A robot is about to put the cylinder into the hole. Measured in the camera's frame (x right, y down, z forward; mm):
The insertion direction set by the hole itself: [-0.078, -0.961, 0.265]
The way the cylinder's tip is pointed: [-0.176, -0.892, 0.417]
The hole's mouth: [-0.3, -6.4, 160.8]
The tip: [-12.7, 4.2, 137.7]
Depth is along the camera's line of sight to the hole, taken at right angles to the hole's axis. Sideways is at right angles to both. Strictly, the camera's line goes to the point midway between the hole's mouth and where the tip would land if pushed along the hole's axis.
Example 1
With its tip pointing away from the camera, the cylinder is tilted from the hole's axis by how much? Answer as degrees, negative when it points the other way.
10
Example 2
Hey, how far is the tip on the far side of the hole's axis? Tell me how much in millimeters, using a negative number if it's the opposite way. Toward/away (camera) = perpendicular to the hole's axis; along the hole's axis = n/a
-19.1
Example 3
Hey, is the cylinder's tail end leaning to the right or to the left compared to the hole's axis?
right
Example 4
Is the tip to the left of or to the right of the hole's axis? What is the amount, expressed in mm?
left, 14.0 mm
